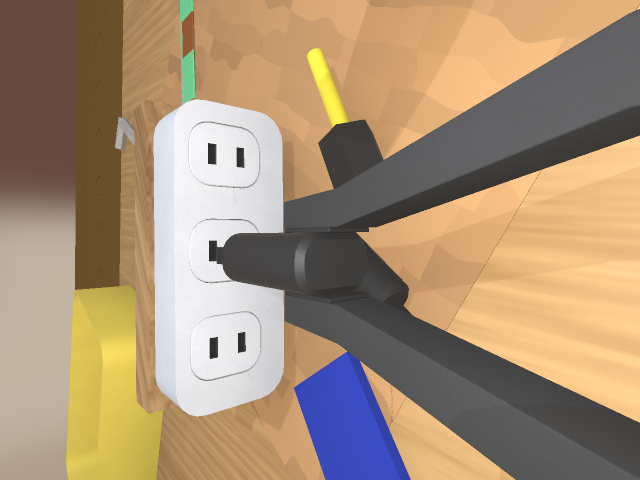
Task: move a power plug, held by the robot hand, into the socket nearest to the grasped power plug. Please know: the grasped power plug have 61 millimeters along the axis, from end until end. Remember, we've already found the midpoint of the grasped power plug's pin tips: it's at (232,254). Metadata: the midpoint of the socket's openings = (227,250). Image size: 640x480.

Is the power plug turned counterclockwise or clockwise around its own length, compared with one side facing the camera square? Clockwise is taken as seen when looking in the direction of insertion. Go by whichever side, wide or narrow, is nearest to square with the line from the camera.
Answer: counterclockwise
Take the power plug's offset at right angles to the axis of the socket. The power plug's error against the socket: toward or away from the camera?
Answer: Toward
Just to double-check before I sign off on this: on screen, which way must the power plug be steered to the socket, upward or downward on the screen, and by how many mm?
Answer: Upward, 2 mm
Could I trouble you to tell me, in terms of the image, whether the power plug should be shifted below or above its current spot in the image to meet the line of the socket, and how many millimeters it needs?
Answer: Above, 2 mm
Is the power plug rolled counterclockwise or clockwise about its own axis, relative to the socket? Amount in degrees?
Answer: 0 degrees
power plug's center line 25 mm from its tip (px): (267,257)
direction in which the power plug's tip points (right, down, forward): [-0.65, 0.00, 0.76]
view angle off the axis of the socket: 27 degrees
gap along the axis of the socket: 8 mm
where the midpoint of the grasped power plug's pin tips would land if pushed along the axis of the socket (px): (222,253)
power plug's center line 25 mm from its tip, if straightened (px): (267,257)
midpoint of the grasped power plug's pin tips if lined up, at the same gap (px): (237,250)
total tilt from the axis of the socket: 0 degrees
